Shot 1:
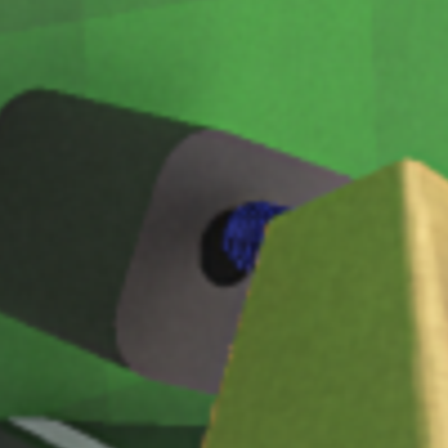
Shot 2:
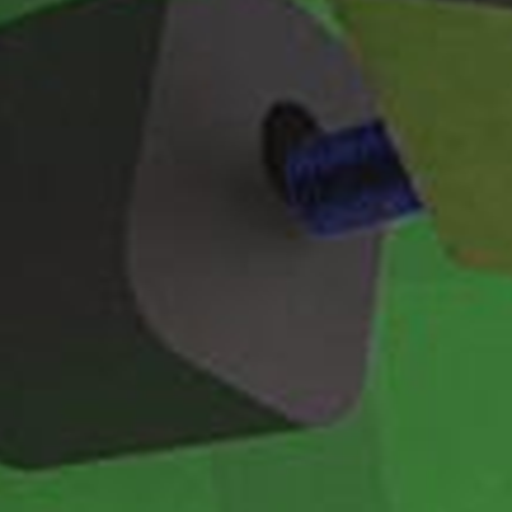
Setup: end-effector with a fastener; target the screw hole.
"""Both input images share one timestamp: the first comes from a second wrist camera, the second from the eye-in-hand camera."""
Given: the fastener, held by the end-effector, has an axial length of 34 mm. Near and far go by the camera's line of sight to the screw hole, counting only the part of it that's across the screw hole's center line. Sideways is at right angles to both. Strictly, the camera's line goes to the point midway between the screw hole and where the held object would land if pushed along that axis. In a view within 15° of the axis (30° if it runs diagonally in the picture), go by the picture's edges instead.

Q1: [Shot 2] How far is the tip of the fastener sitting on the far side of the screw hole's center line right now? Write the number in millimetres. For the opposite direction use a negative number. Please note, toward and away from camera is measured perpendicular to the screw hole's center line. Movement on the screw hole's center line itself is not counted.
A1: +0.3

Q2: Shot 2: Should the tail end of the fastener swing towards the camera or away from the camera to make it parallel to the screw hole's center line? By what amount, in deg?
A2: 2° towards

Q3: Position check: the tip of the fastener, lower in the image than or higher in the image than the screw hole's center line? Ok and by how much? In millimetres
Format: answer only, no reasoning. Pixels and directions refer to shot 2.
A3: 2.2 mm lower

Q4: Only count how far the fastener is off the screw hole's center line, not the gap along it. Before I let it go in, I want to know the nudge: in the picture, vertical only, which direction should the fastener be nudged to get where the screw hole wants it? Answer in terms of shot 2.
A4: Up
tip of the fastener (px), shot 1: (250, 234)
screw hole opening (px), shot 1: (230, 248)
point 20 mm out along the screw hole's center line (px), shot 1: (401, 303)
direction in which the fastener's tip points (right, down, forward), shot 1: [-0.60, -0.09, 0.79]
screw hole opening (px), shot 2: (297, 155)
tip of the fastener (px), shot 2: (313, 189)
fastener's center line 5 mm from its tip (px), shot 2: (378, 170)
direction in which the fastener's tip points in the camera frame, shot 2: [-0.84, 0.10, 0.54]
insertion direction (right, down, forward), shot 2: [-0.83, 0.07, 0.56]
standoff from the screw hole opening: 0.3 mm
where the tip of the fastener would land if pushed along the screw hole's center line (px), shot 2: (310, 190)
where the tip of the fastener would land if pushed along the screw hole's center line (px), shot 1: (249, 234)
